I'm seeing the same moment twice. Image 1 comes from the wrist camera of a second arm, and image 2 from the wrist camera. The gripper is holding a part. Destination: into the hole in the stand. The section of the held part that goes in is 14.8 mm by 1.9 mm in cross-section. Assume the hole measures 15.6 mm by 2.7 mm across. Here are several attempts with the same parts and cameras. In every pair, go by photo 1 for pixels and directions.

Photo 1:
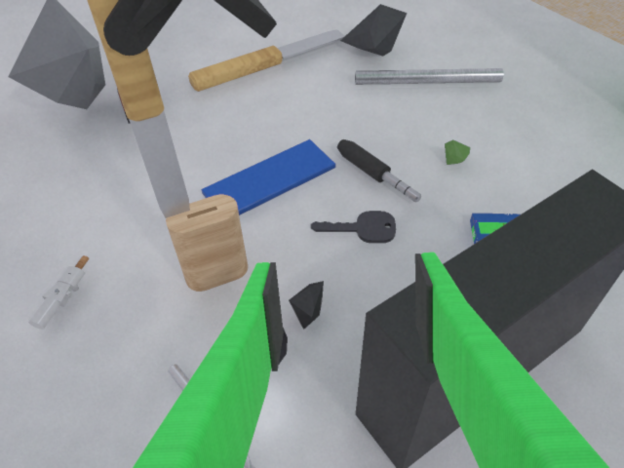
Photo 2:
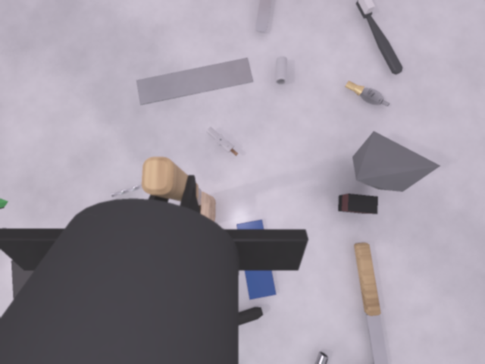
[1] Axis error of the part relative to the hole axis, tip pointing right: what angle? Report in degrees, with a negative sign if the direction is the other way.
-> 0
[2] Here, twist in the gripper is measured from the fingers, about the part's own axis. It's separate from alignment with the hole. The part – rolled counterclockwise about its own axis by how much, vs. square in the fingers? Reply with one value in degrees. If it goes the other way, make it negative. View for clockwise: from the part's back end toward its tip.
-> 0
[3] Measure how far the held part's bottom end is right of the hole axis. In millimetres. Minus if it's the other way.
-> -11.9
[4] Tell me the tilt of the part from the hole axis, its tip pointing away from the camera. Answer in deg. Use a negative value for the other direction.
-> -3
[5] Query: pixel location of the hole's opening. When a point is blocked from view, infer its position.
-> [202, 212]
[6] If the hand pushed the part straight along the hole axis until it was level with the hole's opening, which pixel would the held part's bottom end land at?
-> [178, 217]

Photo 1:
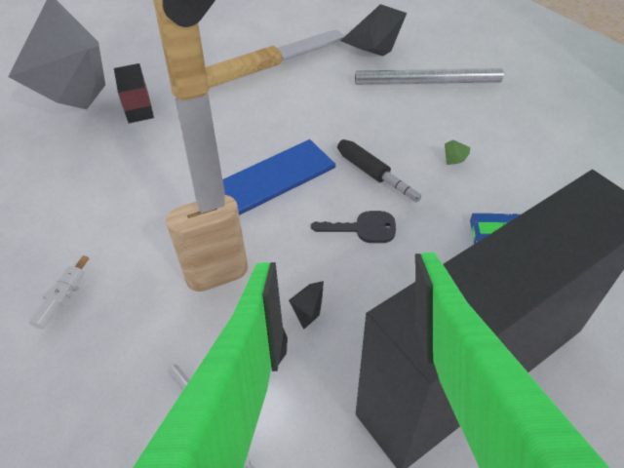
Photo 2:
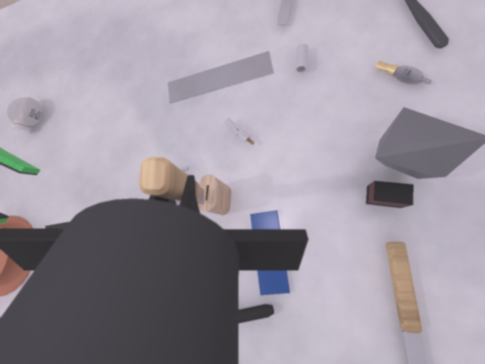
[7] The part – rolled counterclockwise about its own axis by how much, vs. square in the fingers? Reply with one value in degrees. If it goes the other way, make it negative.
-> 0
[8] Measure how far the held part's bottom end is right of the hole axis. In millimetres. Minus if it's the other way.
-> +5.5
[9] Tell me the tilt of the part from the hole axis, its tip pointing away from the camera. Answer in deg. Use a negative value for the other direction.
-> -15
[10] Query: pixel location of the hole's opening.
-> [202, 212]
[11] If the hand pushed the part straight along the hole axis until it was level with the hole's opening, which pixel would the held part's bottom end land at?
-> [213, 212]
